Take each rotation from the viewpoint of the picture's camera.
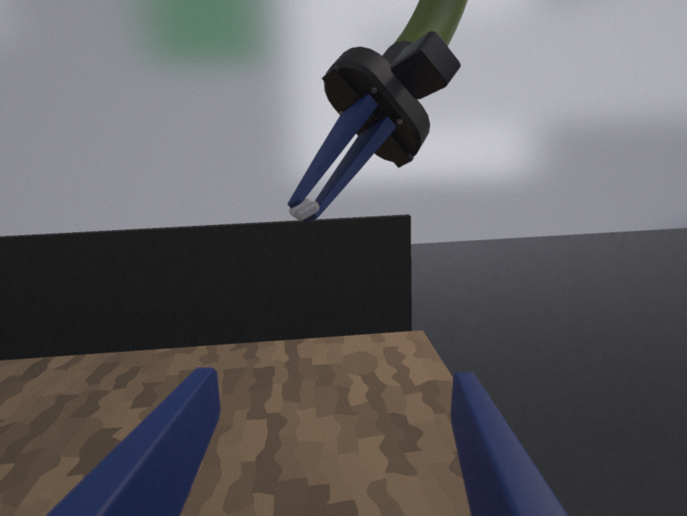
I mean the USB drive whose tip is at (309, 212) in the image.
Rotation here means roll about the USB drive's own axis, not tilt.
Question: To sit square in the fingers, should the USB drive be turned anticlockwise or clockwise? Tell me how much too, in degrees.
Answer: Anticlockwise, 16 deg
